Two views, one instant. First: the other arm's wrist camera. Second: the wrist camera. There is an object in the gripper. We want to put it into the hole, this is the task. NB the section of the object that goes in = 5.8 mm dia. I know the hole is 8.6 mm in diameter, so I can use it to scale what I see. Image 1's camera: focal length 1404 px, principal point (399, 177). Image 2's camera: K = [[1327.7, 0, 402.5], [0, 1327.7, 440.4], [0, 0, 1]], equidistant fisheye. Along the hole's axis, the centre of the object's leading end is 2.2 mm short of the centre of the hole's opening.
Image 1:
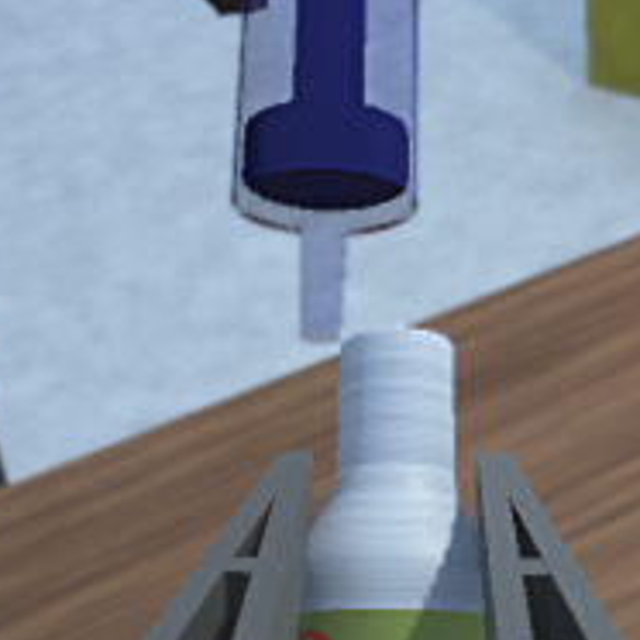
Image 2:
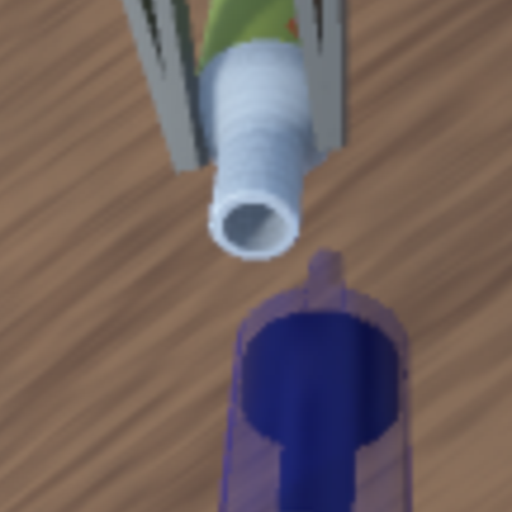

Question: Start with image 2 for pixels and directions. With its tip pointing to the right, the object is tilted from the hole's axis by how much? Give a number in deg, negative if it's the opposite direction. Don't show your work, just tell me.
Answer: 0
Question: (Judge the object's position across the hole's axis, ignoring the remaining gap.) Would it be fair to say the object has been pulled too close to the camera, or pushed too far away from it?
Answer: pushed
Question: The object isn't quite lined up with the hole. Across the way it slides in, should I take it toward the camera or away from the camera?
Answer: toward
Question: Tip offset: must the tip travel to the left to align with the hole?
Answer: yes
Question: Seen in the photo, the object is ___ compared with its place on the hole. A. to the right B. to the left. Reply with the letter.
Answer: A
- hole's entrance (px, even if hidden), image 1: (396, 343)
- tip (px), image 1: (319, 338)
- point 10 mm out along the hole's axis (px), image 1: (397, 255)
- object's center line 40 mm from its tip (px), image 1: (330, 23)
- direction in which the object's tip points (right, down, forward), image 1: [-0.01, 0.92, -0.39]
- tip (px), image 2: (326, 261)
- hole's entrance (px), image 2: (254, 227)
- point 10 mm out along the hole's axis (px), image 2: (248, 279)
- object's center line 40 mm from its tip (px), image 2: (315, 501)
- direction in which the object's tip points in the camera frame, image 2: [-0.01, -0.77, 0.64]
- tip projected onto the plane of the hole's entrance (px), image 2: (327, 251)
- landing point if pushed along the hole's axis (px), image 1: (319, 357)
